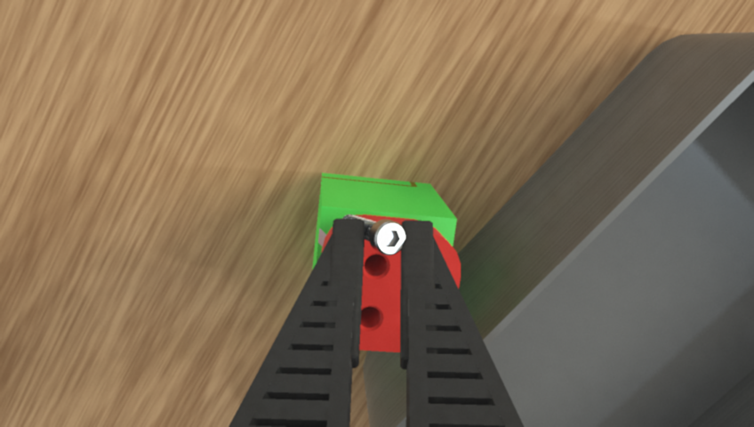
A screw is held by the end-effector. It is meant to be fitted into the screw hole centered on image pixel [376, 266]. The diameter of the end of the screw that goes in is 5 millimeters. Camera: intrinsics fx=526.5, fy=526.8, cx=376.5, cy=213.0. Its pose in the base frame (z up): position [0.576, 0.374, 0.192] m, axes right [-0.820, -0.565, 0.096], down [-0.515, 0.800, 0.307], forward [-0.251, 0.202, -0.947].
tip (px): (348, 223)
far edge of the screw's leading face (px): (351, 231)
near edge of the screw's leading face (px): (346, 214)
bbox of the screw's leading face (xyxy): [340, 214, 357, 232]
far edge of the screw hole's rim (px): (379, 276)
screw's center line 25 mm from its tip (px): (390, 238)
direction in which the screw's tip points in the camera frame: [-0.42, -0.12, 0.90]
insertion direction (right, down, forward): [-0.11, -0.20, 0.97]
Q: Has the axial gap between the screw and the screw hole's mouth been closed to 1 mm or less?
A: yes
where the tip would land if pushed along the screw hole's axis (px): (348, 222)
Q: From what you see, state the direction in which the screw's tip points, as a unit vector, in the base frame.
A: [0.18, 0.32, -0.93]
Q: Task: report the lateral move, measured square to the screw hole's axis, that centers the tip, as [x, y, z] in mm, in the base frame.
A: [-13.0, 6.1, 1.3]
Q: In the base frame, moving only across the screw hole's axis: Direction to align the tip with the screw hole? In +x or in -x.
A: -x
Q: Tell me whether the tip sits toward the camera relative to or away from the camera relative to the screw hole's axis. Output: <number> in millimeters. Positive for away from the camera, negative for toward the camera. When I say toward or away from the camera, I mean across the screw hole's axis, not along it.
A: -14.1
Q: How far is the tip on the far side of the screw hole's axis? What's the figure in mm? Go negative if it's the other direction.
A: -14.1
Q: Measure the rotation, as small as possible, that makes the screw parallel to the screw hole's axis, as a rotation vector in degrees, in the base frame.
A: [-13, 13, 2]
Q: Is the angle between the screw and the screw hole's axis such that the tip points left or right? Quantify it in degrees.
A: left, 19°
